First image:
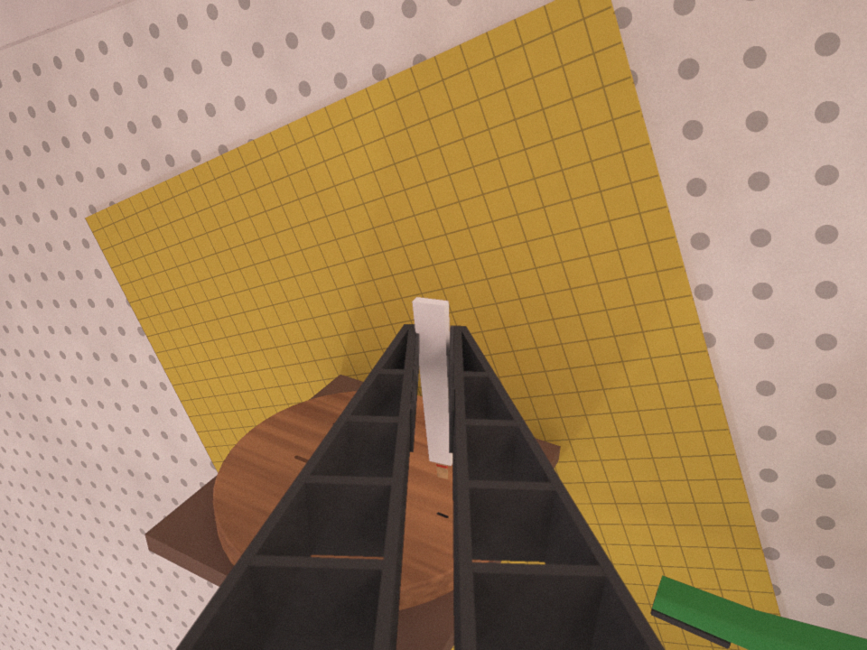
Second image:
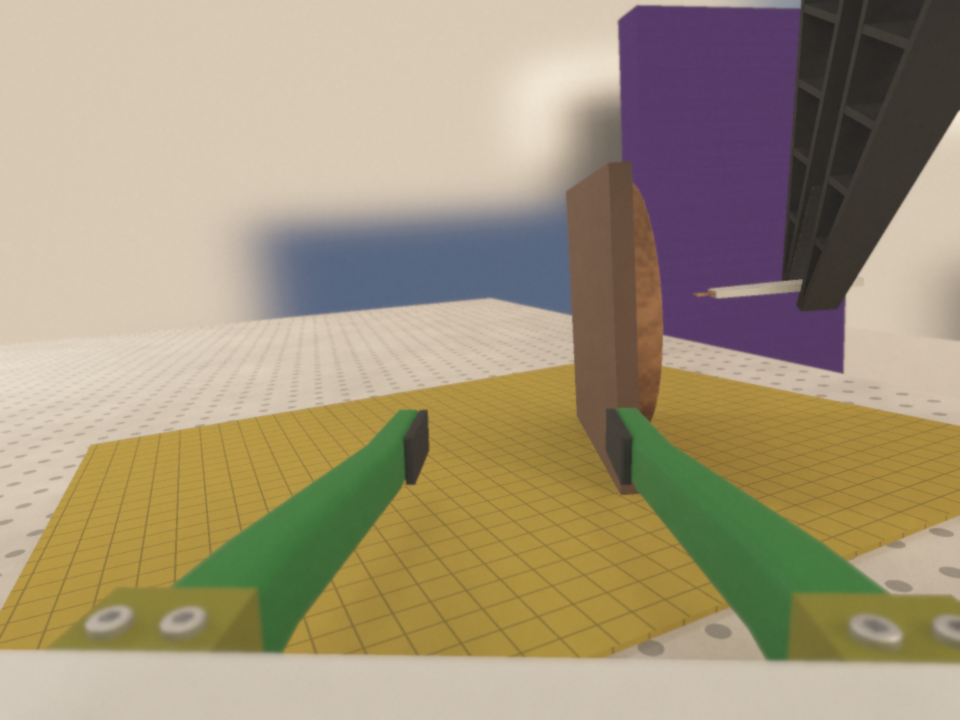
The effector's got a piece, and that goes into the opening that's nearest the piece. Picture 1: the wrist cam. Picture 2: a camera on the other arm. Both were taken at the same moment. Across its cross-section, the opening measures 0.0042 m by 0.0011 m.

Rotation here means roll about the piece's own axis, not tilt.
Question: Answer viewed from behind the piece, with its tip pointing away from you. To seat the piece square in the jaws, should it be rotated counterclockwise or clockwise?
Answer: Counterclockwise
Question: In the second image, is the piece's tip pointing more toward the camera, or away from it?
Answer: Toward
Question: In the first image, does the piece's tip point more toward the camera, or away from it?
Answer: Away
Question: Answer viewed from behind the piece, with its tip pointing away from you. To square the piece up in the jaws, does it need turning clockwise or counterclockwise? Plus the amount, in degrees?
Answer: Counterclockwise, 23 degrees
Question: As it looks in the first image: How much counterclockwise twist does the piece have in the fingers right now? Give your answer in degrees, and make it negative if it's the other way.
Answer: -23
